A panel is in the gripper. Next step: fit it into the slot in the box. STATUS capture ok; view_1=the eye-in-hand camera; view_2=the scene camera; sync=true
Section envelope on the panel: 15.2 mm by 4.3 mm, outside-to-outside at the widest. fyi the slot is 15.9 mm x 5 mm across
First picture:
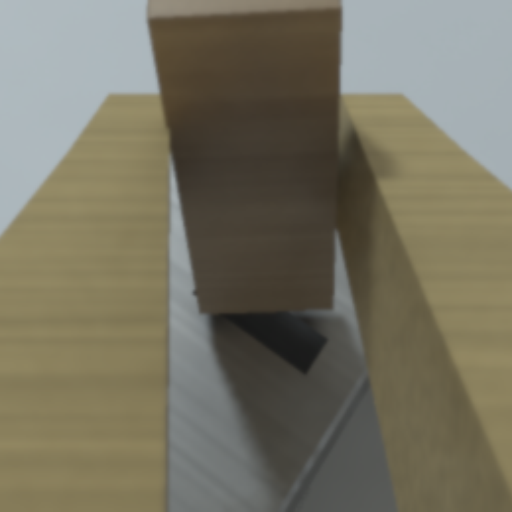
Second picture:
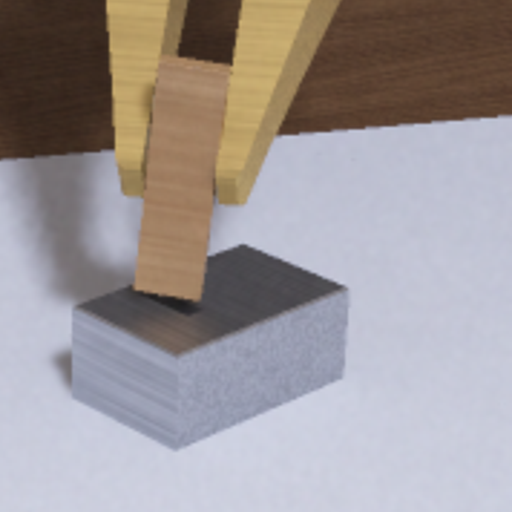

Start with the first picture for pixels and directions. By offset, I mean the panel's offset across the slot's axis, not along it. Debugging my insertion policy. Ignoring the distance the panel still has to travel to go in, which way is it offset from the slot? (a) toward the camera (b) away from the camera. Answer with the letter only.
b
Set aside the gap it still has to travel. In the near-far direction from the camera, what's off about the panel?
It's too far from the camera.
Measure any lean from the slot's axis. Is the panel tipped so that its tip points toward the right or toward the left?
Its tip points toward the right.
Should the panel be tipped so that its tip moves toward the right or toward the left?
Its tip should move toward the left.
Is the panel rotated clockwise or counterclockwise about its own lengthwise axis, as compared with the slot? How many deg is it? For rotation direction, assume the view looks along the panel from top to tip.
36 deg counterclockwise
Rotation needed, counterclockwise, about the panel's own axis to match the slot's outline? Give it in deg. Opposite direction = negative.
-36
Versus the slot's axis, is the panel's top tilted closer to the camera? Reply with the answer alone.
No
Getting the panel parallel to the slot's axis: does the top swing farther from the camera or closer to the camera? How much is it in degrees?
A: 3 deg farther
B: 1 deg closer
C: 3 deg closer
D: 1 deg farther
C
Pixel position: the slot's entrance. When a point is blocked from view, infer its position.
(259, 316)
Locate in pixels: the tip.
(265, 294)
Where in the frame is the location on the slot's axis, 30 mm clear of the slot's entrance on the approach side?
(277, 209)
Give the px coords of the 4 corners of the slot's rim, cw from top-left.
(215, 260), (328, 339), (305, 375), (191, 293)
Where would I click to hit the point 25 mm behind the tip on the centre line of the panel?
(257, 187)
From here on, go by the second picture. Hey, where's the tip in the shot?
(168, 291)
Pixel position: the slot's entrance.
(171, 302)
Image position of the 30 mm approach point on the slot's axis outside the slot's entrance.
(175, 179)
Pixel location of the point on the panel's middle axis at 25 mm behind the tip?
(179, 193)
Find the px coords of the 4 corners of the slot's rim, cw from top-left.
(139, 294), (155, 288), (203, 310), (187, 316)
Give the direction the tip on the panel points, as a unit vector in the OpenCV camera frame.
[-0.08, 0.82, 0.57]
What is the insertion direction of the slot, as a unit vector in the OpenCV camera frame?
[-0.01, 0.87, 0.50]
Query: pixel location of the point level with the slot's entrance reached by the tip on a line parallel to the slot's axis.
(167, 304)
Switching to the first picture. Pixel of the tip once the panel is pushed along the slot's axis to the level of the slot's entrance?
(263, 304)
